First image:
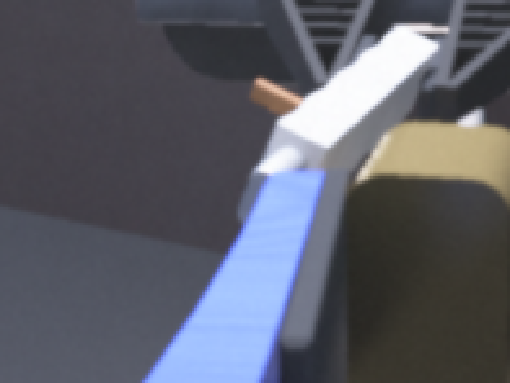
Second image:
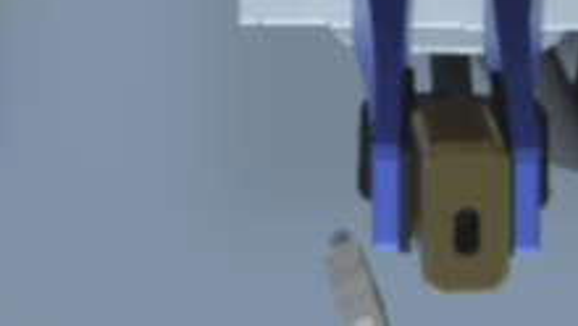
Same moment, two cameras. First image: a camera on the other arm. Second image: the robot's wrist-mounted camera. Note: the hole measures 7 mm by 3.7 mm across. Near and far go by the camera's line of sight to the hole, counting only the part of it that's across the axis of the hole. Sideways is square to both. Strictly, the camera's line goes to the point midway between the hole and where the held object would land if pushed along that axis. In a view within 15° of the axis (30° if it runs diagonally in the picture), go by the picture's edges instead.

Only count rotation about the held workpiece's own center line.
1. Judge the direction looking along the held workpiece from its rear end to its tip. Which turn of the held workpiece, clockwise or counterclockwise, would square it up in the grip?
Clockwise
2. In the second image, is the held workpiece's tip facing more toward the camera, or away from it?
Away
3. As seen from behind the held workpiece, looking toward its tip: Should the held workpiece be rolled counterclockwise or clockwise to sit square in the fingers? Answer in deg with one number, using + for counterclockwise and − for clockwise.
-22
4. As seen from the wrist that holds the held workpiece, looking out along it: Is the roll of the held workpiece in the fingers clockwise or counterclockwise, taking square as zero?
Counterclockwise
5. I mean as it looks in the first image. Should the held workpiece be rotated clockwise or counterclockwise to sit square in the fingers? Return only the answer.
Counterclockwise
